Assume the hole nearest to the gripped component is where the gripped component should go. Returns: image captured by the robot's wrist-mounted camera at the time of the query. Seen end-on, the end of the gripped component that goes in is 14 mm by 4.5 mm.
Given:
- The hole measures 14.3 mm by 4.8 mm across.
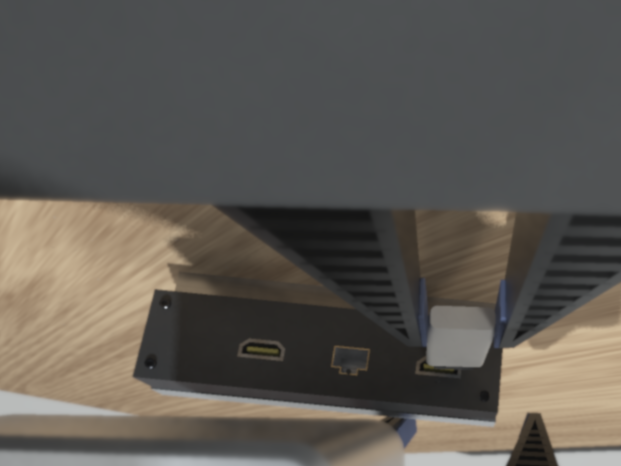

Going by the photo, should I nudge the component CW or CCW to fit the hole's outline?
Nudge it 4° CW.
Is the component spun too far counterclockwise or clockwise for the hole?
Counterclockwise
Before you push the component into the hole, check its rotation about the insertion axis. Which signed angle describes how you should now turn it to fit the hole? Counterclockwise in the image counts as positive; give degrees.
-4°
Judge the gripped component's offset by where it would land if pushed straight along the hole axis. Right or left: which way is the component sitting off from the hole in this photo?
right
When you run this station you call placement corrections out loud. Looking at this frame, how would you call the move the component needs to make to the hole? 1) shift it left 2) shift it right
1
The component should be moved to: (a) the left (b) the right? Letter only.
a
